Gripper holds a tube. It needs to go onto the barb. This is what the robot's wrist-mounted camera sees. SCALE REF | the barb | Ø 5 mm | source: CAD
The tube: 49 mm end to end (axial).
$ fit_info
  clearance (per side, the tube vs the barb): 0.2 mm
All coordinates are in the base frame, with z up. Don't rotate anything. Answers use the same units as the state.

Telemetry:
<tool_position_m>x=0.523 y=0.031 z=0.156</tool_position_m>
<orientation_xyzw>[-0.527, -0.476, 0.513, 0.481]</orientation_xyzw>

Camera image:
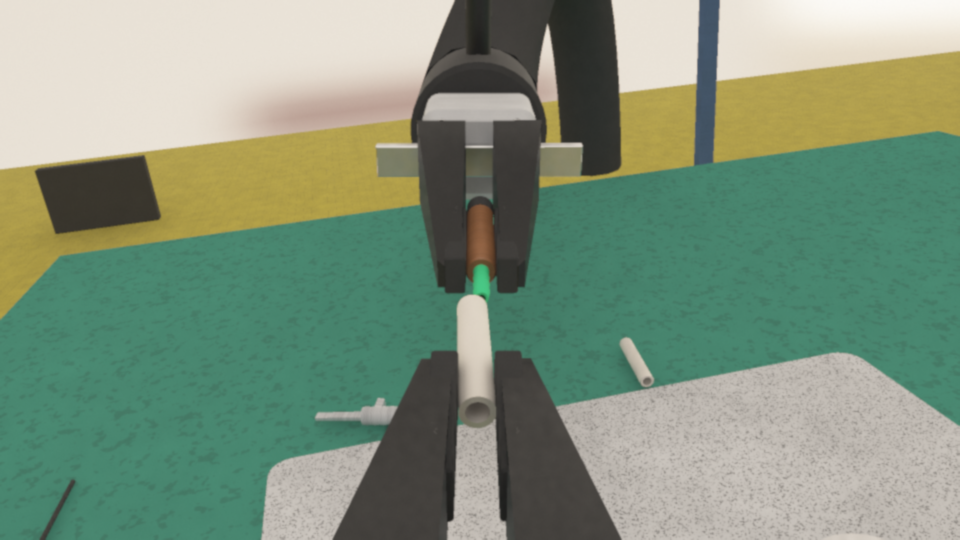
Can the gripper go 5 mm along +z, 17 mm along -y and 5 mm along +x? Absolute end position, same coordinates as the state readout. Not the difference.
x=0.528 y=0.014 z=0.161
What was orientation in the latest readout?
[-0.527, -0.476, 0.513, 0.481]
